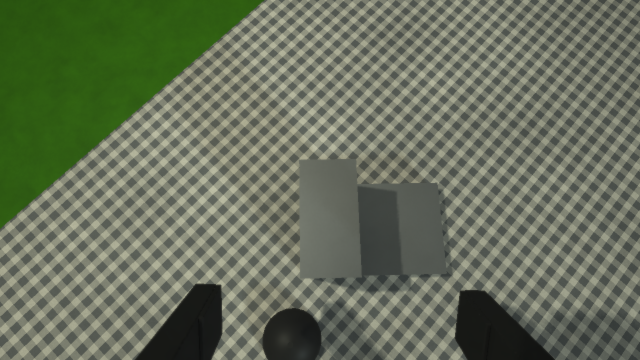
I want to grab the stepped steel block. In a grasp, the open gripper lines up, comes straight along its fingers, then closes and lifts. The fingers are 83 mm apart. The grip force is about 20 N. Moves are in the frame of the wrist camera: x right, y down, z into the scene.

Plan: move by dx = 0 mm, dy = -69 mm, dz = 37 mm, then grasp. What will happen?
The fingers miss it, and close on air.
